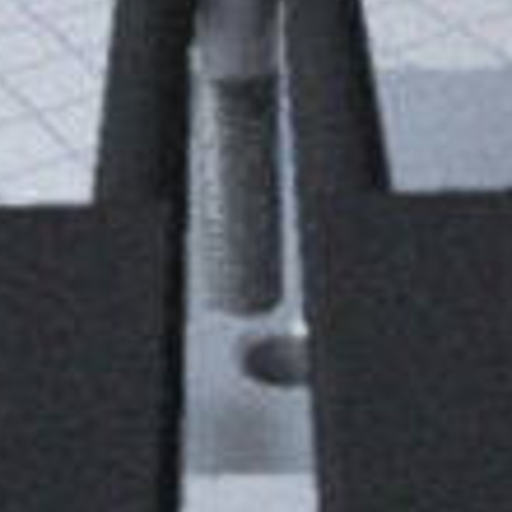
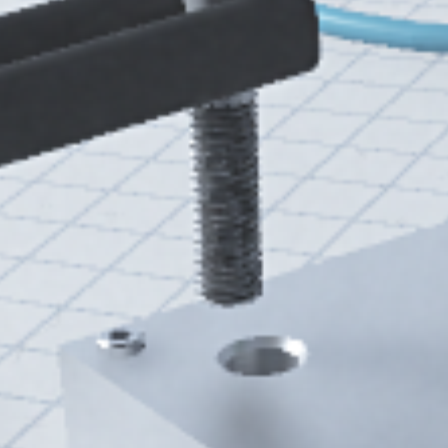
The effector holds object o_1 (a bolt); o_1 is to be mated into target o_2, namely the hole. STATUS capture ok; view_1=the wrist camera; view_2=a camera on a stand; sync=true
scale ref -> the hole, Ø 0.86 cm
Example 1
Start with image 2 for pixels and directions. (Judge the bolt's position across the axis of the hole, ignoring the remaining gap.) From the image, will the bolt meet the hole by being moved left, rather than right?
No

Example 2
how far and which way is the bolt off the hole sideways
3 mm left

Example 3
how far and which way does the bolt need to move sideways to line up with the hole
3 mm right

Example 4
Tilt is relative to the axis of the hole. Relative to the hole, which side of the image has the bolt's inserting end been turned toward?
Left

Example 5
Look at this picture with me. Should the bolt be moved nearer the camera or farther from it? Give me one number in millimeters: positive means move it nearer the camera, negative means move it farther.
+3 mm

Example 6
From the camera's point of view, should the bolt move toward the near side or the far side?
Toward the near side.

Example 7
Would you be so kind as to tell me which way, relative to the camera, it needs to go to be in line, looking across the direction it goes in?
Toward the camera
